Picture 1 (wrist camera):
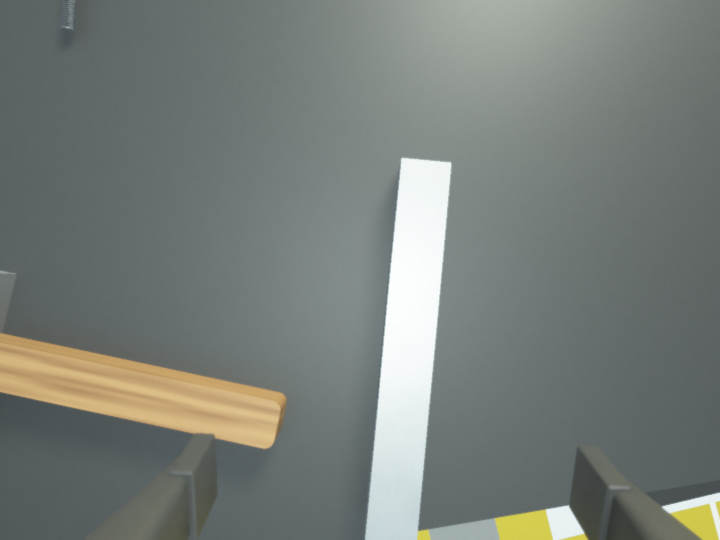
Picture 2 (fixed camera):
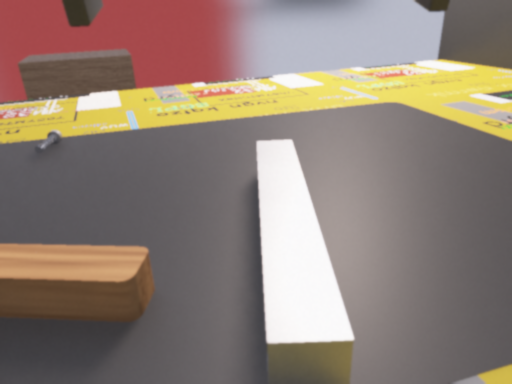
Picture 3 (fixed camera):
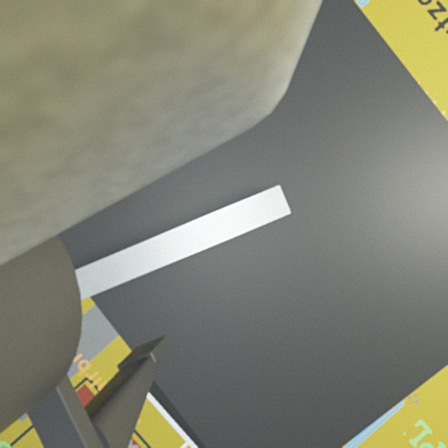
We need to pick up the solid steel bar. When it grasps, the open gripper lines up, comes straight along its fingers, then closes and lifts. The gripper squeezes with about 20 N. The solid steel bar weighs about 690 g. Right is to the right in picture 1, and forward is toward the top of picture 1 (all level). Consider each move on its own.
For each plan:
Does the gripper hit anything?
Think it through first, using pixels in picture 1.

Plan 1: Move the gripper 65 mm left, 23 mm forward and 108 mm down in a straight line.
Path of the gripper's tip: (393, 470) to (253, 346)
Height above the table: 102 mm to -6 mm
After 92 mm, a finger hits the solid steel bar at (393, 392).
Answer: Yes

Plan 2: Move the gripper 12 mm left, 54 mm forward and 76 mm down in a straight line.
Path of the gripper's tip: (393, 470) to (355, 284)
Height above the table: 102 mm to 26 mm
Nothing is in the way.
Answer: No
